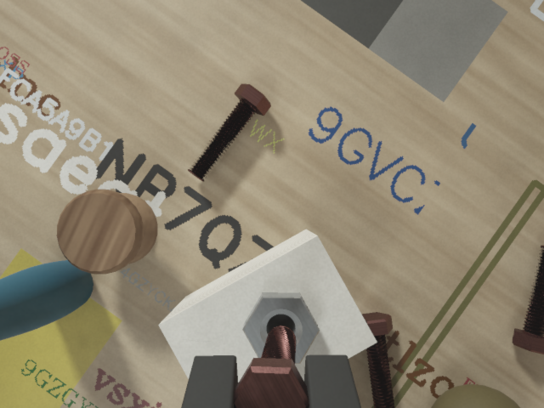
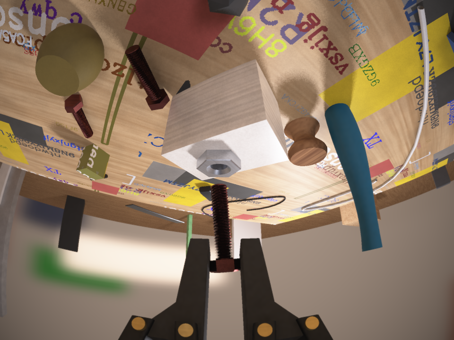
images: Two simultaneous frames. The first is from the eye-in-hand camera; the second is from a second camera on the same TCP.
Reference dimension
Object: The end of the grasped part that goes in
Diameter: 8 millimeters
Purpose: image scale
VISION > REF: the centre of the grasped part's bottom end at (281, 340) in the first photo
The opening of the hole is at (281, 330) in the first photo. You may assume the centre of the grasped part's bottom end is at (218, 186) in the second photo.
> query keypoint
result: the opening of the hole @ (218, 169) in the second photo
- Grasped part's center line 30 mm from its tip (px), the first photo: (273, 383)
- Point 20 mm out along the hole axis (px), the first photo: (283, 353)
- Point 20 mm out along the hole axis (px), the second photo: (218, 208)
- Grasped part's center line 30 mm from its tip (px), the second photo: (223, 250)
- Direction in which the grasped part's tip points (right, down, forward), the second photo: [-0.08, -0.90, 0.42]
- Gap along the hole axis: 9.0 mm
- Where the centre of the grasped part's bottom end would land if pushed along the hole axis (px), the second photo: (218, 169)
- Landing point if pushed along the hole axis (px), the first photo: (280, 330)

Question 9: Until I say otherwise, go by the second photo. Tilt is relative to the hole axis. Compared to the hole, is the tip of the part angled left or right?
Left.

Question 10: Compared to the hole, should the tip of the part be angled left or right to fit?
Right.

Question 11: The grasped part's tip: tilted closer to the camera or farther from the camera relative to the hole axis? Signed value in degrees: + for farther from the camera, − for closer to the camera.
-1

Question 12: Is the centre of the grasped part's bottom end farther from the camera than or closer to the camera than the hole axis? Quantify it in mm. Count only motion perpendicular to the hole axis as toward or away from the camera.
Closer, 0.1 mm
